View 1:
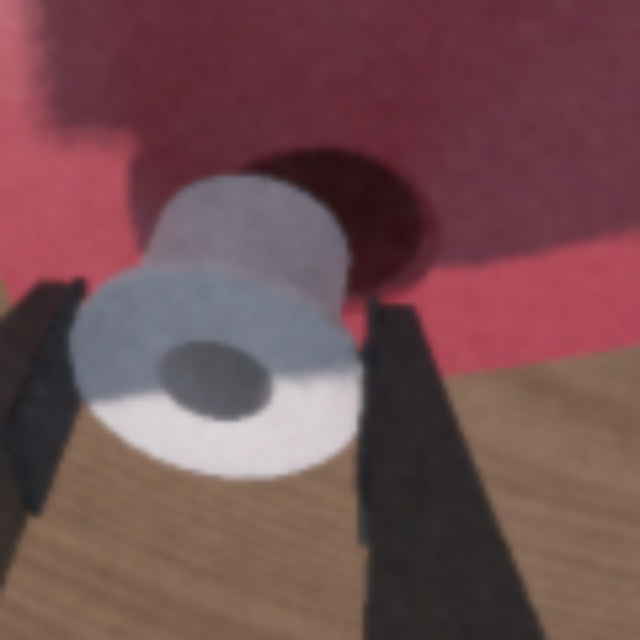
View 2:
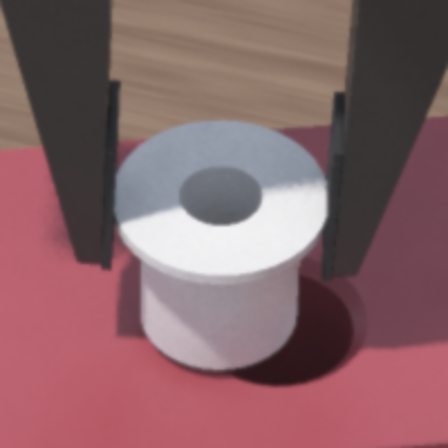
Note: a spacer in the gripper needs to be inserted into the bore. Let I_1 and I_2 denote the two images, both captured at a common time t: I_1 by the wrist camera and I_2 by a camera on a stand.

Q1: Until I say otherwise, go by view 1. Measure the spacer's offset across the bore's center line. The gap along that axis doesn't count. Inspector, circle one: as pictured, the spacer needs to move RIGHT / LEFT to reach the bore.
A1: Right
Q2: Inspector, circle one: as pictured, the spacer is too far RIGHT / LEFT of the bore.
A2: Left
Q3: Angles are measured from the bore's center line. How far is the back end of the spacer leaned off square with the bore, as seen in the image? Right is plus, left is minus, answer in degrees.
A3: -2°
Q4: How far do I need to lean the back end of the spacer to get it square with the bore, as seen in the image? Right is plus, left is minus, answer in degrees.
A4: 2°
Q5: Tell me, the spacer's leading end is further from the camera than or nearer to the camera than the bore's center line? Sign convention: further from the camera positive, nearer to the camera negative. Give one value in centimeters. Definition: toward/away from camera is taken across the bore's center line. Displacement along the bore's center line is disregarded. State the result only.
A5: 0.28
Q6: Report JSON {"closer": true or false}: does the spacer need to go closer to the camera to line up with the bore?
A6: {"closer": true}
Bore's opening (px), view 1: [326, 234]
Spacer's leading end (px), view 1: [251, 251]
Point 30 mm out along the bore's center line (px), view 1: [304, 397]
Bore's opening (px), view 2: [276, 318]
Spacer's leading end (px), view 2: [218, 311]
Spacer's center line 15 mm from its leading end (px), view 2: [220, 241]
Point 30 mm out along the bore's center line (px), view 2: [287, 178]
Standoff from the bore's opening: 0.25 cm
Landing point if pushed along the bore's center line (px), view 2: [218, 322]
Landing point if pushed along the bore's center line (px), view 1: [254, 239]
